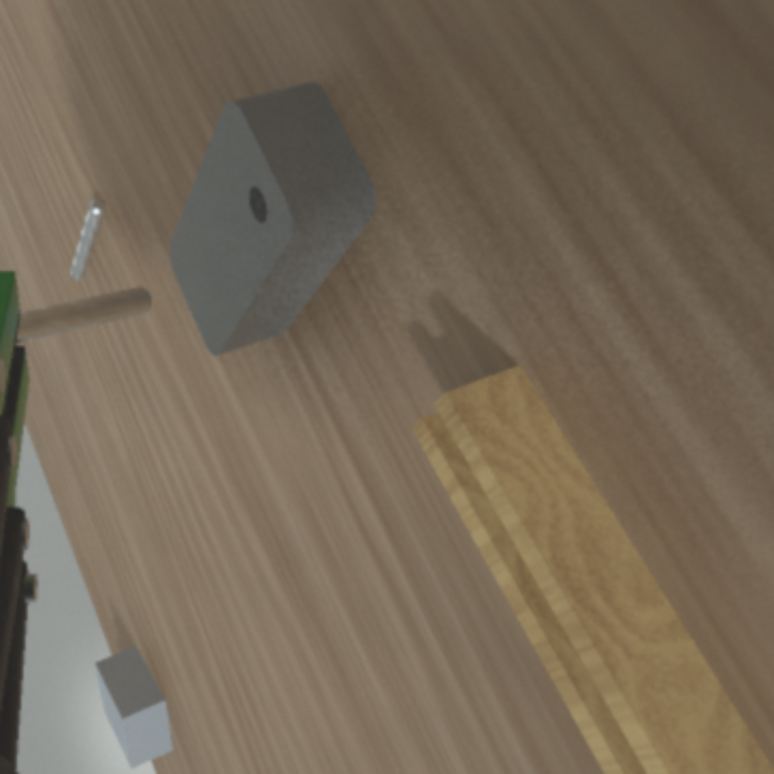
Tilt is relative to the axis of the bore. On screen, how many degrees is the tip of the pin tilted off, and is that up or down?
4°, down

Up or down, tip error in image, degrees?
Down 4°

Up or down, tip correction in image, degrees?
Up 4°

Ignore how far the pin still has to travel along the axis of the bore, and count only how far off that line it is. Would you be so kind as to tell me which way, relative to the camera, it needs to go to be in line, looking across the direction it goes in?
Toward the camera

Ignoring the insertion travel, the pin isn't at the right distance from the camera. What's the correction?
Bring it closer to the camera.

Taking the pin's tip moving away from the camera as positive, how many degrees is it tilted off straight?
8°

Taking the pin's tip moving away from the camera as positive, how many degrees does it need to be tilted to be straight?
-8°

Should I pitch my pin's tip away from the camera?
No.

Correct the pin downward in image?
No

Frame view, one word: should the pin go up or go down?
up
